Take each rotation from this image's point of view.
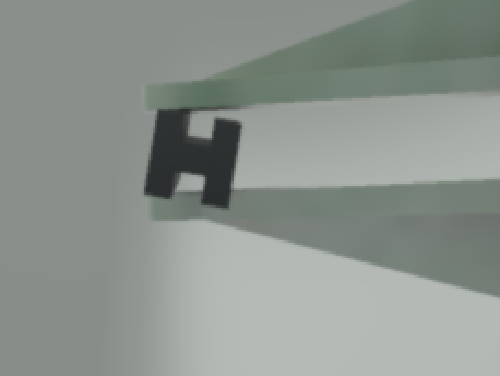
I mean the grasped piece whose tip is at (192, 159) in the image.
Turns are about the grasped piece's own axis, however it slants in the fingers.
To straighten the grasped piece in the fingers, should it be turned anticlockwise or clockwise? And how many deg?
anticlockwise, 12.5°

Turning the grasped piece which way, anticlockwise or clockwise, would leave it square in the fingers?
anticlockwise
